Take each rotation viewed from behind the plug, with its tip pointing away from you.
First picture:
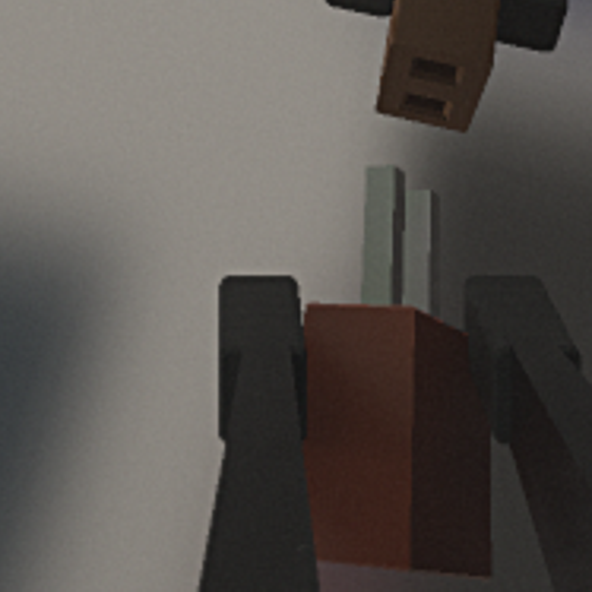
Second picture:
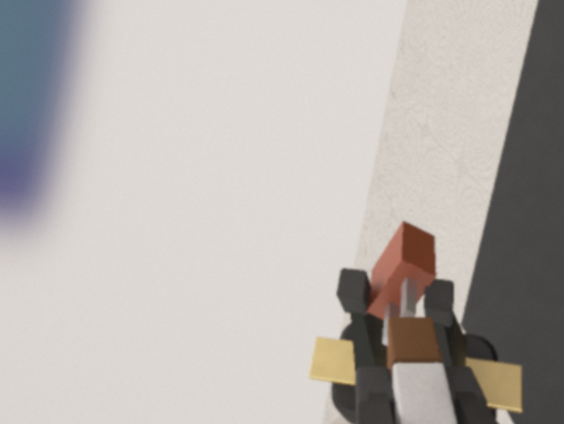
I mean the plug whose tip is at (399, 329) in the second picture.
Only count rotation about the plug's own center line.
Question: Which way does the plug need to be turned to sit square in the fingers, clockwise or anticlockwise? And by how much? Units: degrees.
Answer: clockwise, 28°
